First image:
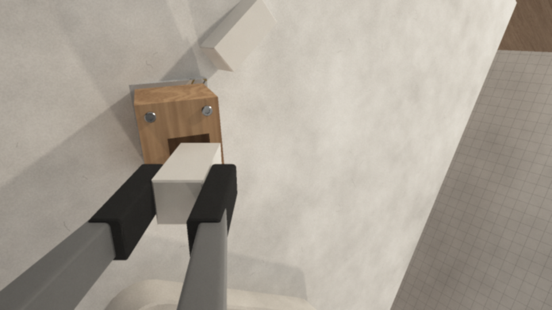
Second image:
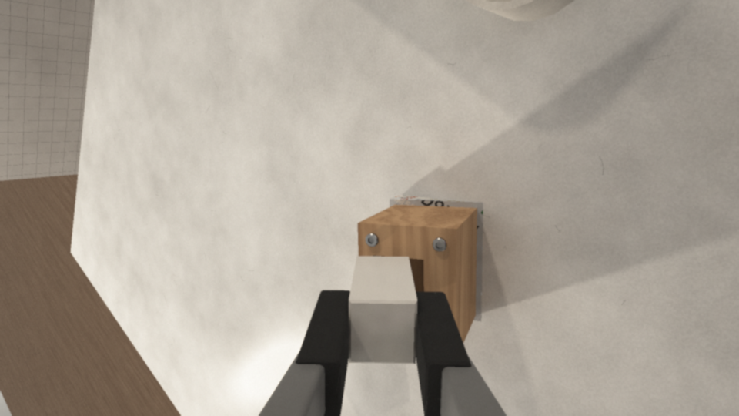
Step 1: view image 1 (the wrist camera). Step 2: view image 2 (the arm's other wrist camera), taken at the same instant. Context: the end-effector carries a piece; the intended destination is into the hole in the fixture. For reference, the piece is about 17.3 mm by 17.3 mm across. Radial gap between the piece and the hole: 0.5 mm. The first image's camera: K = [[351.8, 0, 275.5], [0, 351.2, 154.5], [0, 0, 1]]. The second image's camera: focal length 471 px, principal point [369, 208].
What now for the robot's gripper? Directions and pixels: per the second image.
Swing the piece's back end 20 deg left, pivoting on its leading end. Shift the piece 4 mm right and 2 mm down in the image. Then push it straight in.
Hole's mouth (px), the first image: [191, 155]
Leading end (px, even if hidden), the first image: [202, 160]
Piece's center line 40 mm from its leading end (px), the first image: [179, 203]
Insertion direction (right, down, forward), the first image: [-0.35, -0.33, 0.88]
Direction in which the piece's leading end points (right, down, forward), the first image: [0.00, -0.35, 0.94]
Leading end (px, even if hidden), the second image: [382, 280]
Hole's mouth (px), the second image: [398, 283]
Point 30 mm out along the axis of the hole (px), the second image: [365, 315]
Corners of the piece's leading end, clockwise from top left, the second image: [358, 257], [406, 258], [405, 303], [358, 302]
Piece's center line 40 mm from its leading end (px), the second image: [382, 333]
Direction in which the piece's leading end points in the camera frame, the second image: [0.03, -0.18, 0.98]
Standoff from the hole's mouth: 4 mm
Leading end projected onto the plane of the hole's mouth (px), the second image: [386, 276]
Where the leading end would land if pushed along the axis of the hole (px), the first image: [200, 157]
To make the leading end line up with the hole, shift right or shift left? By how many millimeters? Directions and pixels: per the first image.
Left, 4 mm
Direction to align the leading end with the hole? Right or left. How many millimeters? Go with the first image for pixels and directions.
Left, 4 mm
